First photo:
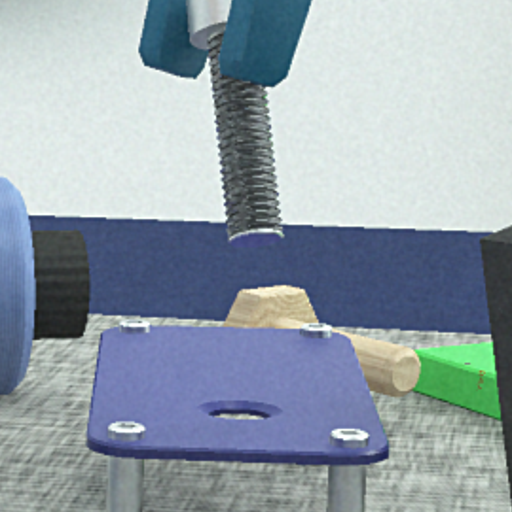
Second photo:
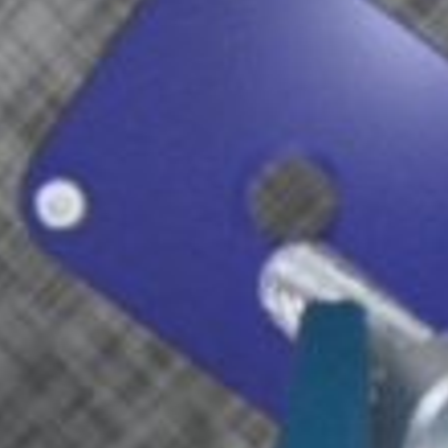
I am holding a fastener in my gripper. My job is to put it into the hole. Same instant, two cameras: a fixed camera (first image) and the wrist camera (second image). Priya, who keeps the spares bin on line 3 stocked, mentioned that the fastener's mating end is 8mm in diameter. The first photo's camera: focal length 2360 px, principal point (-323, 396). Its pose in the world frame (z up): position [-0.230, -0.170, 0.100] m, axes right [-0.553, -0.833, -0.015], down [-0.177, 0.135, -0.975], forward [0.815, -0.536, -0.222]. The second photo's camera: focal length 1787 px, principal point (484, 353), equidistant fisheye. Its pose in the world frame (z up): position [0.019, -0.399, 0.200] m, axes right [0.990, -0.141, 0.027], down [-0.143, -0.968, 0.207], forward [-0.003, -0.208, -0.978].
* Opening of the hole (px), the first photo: (239, 409)
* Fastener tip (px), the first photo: (255, 240)
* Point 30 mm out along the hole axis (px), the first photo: (247, 202)
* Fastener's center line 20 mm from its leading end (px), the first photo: (241, 108)
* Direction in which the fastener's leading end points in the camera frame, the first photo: [0.05, 0.97, -0.22]
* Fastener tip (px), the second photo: (300, 281)
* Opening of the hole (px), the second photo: (288, 200)
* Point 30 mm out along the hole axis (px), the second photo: (259, 244)
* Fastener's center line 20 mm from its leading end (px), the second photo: (388, 359)
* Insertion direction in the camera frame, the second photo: [-0.03, -0.21, 0.98]
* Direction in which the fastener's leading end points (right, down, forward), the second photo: [-0.43, -0.33, 0.84]
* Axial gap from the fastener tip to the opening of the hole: 23.9 mm
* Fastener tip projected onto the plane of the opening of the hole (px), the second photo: (318, 241)
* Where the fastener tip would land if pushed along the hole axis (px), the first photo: (249, 402)

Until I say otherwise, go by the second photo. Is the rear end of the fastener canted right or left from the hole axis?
Right

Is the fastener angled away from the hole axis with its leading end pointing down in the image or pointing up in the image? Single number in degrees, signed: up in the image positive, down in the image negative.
+9

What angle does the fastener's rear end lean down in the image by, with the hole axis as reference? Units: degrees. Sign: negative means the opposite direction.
+9

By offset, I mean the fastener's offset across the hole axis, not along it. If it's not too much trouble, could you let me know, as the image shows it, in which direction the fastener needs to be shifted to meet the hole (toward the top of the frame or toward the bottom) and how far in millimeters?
Toward the top of the frame, 4.2 mm

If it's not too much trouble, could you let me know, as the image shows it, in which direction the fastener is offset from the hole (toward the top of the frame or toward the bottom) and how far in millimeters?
Toward the bottom of the frame, 4.2 mm

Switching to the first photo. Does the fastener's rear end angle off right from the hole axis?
No
